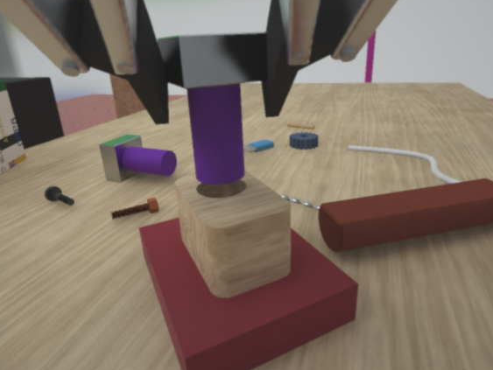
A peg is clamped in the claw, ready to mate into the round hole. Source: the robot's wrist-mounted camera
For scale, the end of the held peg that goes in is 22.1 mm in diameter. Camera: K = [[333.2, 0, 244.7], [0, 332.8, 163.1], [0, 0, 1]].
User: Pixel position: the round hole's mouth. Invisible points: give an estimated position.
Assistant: (221, 186)
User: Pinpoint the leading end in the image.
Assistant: (220, 174)
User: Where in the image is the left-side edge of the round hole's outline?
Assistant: (196, 188)
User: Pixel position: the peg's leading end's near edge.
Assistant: (221, 184)
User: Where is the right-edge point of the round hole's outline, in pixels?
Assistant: (246, 184)
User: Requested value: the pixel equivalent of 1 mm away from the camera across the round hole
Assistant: 0.9
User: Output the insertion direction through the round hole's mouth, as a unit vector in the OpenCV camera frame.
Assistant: [0.04, 0.94, 0.35]
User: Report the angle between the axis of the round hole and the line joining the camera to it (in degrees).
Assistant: 66°
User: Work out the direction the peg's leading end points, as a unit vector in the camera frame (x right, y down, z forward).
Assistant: [0.05, 0.94, 0.35]
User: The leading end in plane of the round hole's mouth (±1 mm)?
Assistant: no
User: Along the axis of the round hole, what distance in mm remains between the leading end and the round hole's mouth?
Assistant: 5.9 mm
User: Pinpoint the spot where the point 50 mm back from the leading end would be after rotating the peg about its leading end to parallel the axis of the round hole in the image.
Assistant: (211, 58)
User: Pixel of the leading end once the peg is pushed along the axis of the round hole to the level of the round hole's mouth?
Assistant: (221, 186)
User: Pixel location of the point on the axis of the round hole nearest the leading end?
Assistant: (220, 175)
